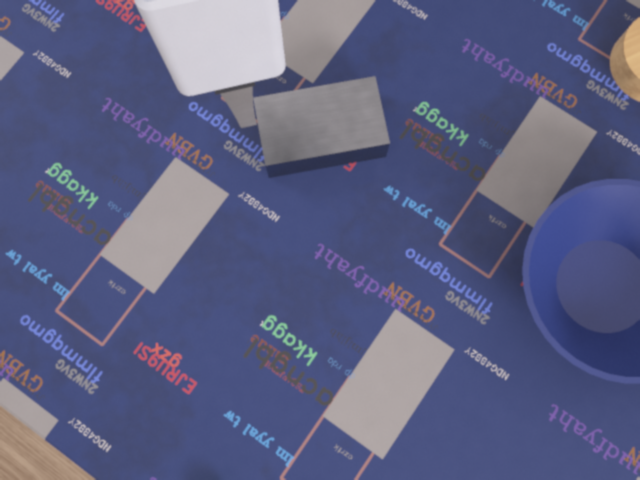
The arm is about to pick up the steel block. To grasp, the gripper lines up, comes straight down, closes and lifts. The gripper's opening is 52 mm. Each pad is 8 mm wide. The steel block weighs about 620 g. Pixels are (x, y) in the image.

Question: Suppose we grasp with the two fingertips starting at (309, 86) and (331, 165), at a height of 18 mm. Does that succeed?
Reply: Yes
